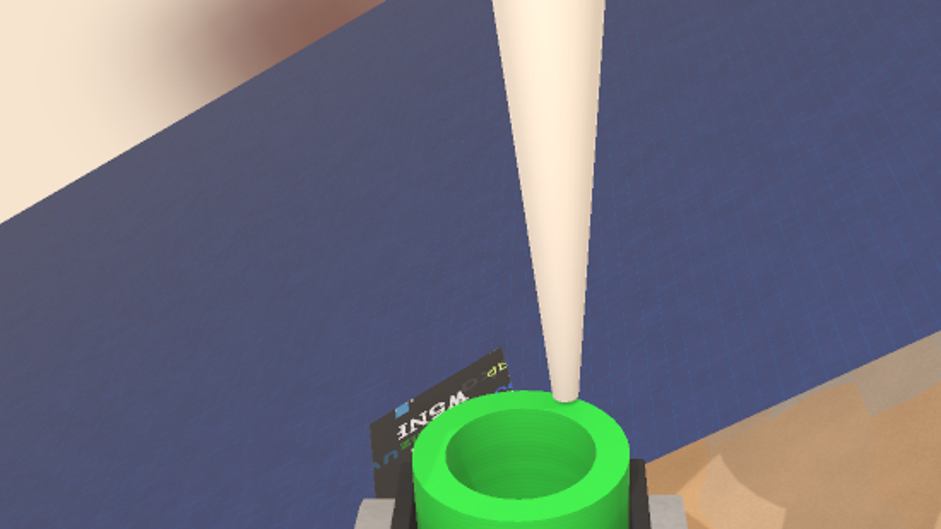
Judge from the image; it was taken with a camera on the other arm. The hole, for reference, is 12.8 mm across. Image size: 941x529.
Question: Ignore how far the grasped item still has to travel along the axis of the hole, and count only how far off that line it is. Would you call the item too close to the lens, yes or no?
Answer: No
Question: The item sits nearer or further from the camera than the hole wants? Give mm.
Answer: Further, 7.6 mm.
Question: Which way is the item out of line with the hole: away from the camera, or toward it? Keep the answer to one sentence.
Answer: It is out of line away from the camera.
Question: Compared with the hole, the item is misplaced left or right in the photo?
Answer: Right
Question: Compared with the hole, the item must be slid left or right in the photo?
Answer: Left
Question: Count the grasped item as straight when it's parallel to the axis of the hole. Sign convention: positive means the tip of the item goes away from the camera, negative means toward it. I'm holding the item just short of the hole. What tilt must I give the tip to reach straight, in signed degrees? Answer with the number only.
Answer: 2
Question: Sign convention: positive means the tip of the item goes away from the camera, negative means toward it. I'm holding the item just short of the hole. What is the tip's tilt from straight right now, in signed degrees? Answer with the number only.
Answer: -2
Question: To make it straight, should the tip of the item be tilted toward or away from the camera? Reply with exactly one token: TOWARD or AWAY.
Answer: AWAY
